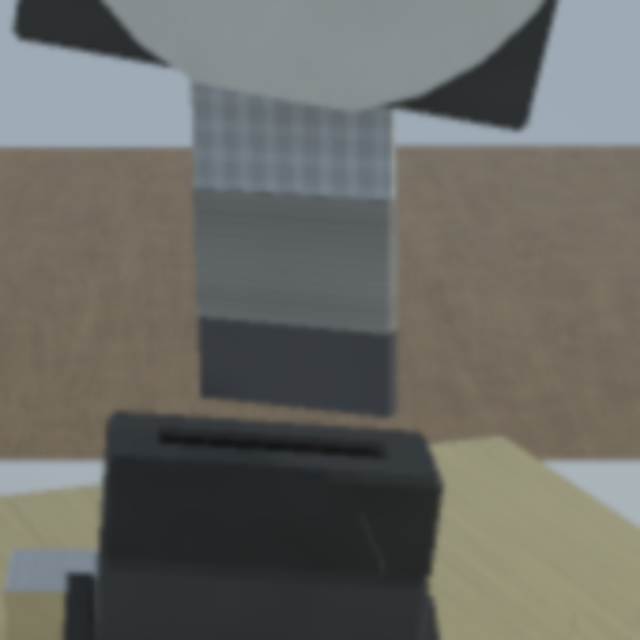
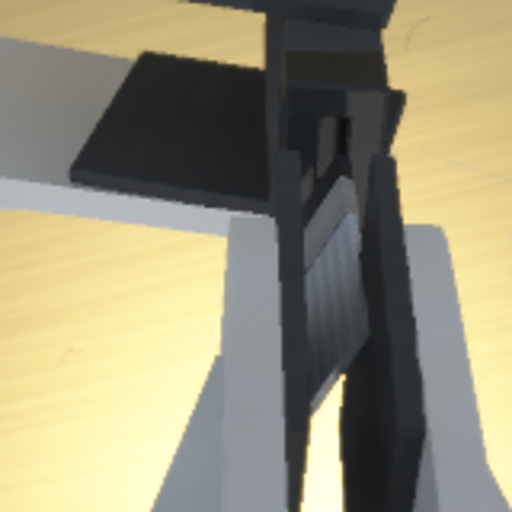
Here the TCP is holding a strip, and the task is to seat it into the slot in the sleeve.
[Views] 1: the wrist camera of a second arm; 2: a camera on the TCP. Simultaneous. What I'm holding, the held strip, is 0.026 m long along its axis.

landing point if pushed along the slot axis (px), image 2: (307, 192)
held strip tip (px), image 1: (297, 404)
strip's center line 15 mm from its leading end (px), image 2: (318, 305)
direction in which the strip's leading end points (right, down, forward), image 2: [0.00, -0.42, 0.91]
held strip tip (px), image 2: (309, 209)
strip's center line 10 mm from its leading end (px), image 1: (293, 192)
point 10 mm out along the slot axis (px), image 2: (335, 258)
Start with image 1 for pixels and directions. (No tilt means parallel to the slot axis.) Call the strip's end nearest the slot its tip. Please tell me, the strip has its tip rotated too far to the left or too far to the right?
Too far to the right.
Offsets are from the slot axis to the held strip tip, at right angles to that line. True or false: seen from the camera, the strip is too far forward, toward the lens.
True
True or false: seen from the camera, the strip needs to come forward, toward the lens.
False
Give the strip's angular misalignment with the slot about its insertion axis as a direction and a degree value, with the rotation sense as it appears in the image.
clockwise 27 deg
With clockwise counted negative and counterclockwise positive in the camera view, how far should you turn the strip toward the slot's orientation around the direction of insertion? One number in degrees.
+27°
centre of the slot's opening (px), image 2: (329, 183)
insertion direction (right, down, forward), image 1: [-0.07, 0.91, 0.41]
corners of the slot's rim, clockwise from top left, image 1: (164, 429), (378, 443), (382, 456), (164, 441)
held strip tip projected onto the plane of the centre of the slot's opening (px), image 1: (292, 454)
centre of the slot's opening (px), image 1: (272, 442)
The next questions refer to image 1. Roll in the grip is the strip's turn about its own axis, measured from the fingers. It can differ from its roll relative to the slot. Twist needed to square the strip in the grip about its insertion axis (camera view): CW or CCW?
CCW
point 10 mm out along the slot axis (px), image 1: (293, 236)
